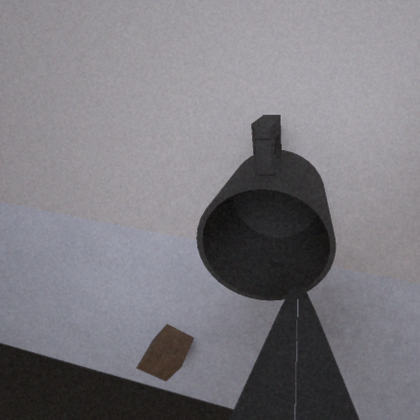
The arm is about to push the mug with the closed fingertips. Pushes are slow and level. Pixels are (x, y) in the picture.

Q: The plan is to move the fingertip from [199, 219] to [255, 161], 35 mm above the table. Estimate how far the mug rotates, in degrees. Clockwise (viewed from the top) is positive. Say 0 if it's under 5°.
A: 45
